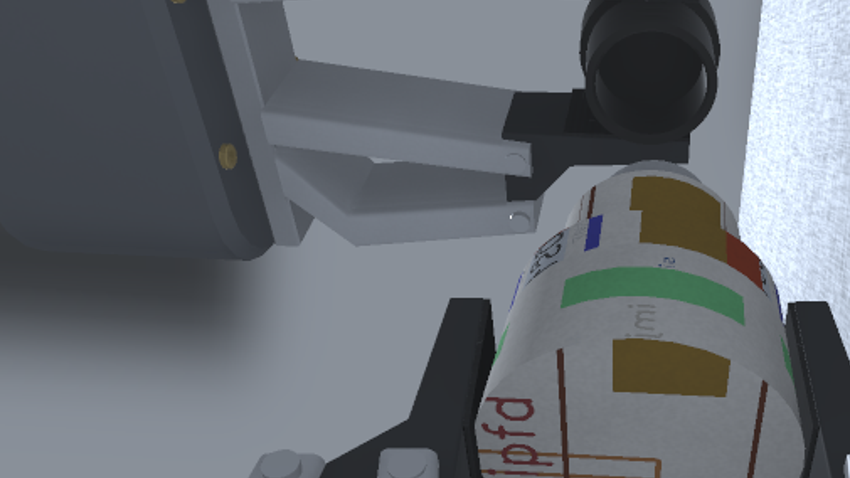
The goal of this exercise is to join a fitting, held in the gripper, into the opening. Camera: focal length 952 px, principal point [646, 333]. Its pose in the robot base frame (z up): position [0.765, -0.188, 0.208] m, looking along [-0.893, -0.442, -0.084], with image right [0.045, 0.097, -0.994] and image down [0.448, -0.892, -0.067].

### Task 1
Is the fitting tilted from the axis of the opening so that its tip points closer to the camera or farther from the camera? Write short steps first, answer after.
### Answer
Tip at [654, 206]
50 mm back along its center line: [641, 407]
If it were straight, that would be at [662, 399]
The difference has a component of 7.1 px farther from the camera
At about 4.84 px/mm, that's 7.1 / 4.84 = 1.5 mm
Its back end leans asin(1.5 / 50) = 2° that way, so its tip points closer to the camera
Answer: closer

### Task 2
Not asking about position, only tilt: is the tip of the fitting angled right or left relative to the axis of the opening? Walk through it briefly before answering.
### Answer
Tip at [654, 206]
50 mm back along its center line: [641, 407]
If it were straight, that would be at [662, 399]
The difference has a component of 21.0 px left
At about 6.88 px/mm, that's 21.0 / 6.88 = 3.1 mm
Its back end leans asin(3.1 / 50) = 4° that way, so its tip points right
Answer: right

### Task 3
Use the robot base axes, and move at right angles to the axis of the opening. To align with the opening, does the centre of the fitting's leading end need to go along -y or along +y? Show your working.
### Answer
Move right ≈ 0.2 mm, along [0.04, 0.14, -0.99]
Move farther from the camera ≈ -13.7 mm, along [-0.25, -0.96, -0.14]
y: 0.2 × 0.14 + -13.7 × -0.96 = 13.2 mm
Answer: +y

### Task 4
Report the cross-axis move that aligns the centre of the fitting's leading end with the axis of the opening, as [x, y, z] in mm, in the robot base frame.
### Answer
[3.4, 13.1, 1.7]

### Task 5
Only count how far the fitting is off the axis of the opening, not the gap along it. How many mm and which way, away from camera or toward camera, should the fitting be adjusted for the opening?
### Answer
13.7 mm toward the camera.

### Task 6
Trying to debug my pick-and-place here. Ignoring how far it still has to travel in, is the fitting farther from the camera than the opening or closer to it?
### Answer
Farther

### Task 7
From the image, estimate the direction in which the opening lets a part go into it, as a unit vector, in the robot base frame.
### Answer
[-0.97, 0.25, 0.00]
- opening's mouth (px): [651, 86]
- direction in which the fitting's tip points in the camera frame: [0.04, -0.68, 0.73]
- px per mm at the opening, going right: 5.2
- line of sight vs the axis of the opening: 27 degrees
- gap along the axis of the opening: 20.5 mm
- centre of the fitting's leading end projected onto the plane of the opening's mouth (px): [652, 149]
